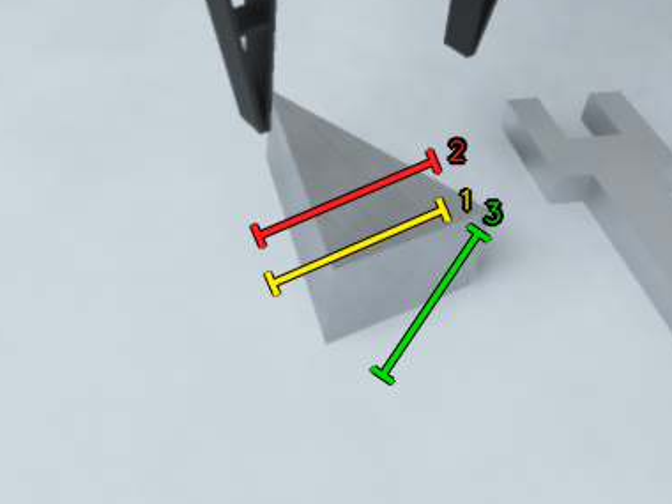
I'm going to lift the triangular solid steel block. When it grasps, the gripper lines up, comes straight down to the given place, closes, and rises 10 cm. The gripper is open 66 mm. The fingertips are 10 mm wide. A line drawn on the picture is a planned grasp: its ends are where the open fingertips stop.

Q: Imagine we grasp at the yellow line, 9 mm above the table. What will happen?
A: It's held firmly, and lifts cleanly.
